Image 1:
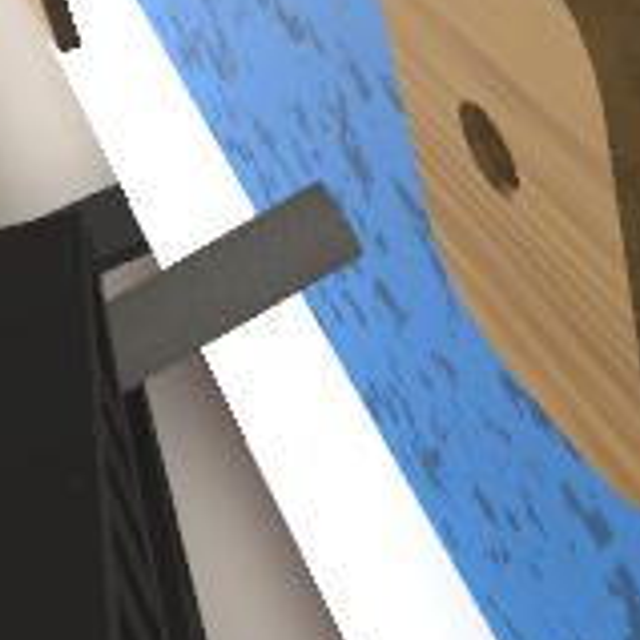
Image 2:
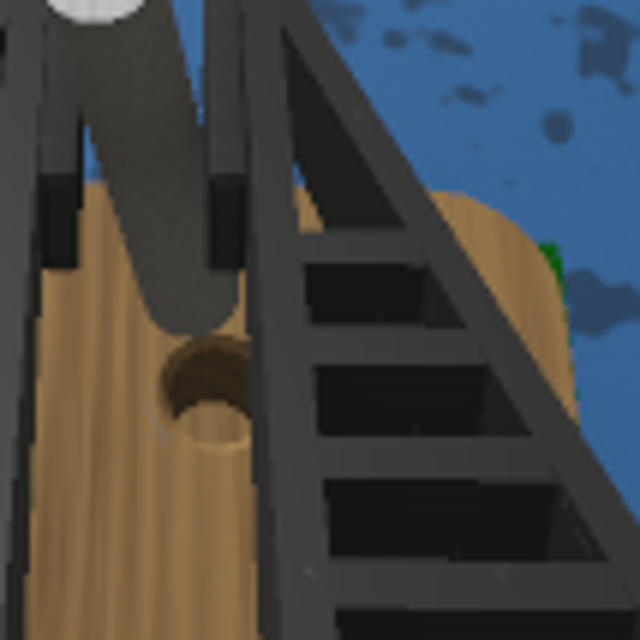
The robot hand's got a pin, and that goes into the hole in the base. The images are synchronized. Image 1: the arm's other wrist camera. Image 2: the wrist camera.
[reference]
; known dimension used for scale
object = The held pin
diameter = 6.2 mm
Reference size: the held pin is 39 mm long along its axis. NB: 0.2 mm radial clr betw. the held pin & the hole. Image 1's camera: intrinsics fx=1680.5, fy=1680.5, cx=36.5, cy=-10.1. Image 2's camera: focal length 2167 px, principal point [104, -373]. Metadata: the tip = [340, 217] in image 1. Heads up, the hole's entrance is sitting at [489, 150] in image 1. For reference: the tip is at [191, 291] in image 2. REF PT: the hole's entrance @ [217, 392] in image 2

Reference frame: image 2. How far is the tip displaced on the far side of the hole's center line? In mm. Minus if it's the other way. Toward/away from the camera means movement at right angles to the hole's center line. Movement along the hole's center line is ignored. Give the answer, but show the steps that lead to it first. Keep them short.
Image 2: tip at [191, 291], hole at [217, 392]
Image 1: tip at [340, 217], hole at [489, 150]
Let g be the gap along the axis, d the offset away from image 2's camera, and s the offset to the right in image 2
s ≈ -2.1 mm
In image 2 it looks 5.8 mm out along the axis: 0.35 g + 0.94 d + 0.02 s = 5.8
In image 1 it looks 11.4 mm out along the axis: 0.95 g + 0.21 d - 0.22 s = 11.4
Solving: g = 11.0 mm, d = 2.1 mm
=> 2.1
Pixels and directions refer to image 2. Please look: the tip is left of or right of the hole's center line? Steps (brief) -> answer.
Tip at [191, 291], hole at [217, 392]
Gap along the axis ≈ 11.1 mm
Pushed straight in, it lands at [188, 358]
Its miss has a component of 31.2 px left
Scale that way ≈ 15.04 px/mm
Offset = 31.2 / 15.04 = 2.1 mm
=> left
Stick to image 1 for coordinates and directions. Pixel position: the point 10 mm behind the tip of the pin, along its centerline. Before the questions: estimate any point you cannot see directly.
[219, 286]
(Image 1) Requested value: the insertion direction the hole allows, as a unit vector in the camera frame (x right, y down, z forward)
[0.91, -0.39, 0.11]
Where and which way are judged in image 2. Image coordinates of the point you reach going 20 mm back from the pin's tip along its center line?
[149, 143]
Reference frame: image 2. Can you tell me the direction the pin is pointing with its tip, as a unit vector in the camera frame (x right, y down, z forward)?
[0.15, 0.65, 0.75]
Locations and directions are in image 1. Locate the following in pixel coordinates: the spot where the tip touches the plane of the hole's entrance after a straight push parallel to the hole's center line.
[477, 155]
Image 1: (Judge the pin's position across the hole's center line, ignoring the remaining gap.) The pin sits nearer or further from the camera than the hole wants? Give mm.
Further, 2.9 mm.
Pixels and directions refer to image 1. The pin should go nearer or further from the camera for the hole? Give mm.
Nearer, 2.9 mm.
